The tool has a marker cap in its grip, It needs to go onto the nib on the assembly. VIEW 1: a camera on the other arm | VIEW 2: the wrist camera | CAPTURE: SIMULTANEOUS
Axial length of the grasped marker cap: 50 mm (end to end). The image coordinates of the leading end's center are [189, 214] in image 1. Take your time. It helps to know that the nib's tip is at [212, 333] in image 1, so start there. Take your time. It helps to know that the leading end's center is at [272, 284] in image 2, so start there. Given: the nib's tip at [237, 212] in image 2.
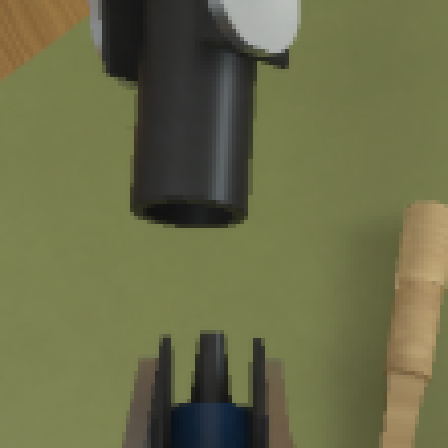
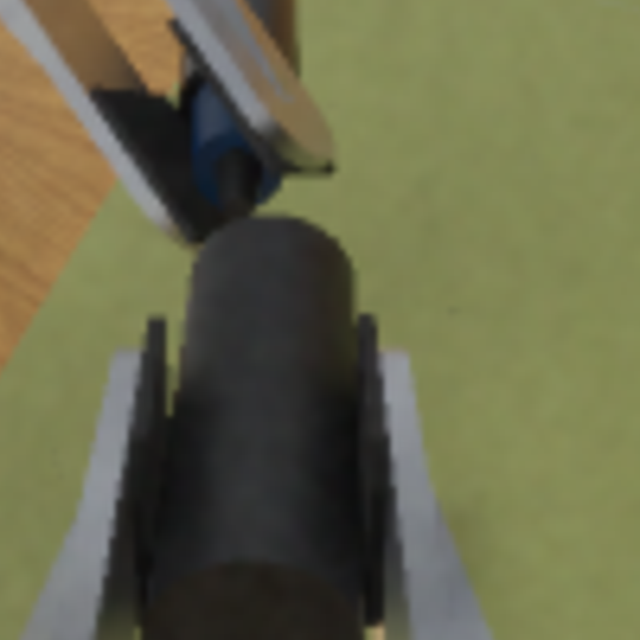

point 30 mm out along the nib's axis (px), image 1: [215, 123]
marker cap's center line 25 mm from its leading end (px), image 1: [199, 45]
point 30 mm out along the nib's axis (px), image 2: [234, 365]
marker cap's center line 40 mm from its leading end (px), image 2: [258, 550]
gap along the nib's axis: 17.2 mm
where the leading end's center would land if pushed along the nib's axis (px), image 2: [271, 203]
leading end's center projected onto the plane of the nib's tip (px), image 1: [186, 335]
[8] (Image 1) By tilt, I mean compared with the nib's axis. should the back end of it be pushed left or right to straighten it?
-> left
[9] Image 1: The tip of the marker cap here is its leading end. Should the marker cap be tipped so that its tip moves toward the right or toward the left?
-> Its tip should move toward the right.
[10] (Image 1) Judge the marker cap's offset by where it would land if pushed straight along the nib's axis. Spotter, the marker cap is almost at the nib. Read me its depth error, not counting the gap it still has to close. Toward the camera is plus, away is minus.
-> -1.7 mm
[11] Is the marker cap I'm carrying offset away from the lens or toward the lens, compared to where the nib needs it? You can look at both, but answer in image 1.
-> It's offset away from the lens.
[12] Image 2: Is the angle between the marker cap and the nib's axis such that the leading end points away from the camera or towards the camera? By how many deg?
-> towards, 1°
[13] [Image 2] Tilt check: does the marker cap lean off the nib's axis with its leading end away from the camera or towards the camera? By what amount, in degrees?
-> towards, 1°
